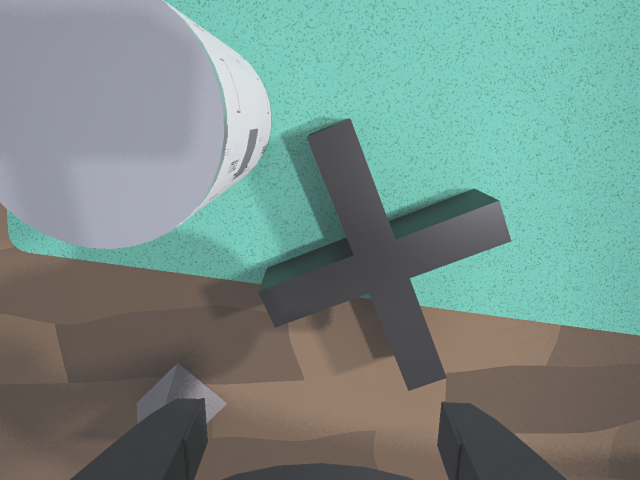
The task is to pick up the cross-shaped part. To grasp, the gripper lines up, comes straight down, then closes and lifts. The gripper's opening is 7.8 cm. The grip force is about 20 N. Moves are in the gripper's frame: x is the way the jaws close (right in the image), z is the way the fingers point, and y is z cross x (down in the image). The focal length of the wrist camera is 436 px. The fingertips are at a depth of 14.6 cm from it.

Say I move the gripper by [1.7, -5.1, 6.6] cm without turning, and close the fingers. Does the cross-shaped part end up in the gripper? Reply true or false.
false

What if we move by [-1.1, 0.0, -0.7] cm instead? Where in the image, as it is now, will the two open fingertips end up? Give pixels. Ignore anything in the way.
[165, 433] and [408, 437]

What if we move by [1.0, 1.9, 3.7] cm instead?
[256, 400] and [438, 403]

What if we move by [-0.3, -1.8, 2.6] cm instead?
[212, 333] and [416, 336]

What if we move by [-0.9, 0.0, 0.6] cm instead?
[184, 408] and [408, 411]

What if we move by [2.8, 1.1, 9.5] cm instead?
[304, 323] and [446, 324]

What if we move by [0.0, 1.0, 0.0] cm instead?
[209, 444] and [437, 448]

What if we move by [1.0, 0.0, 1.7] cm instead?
[243, 390] and [453, 393]

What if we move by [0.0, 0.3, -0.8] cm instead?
[201, 444] and [443, 448]
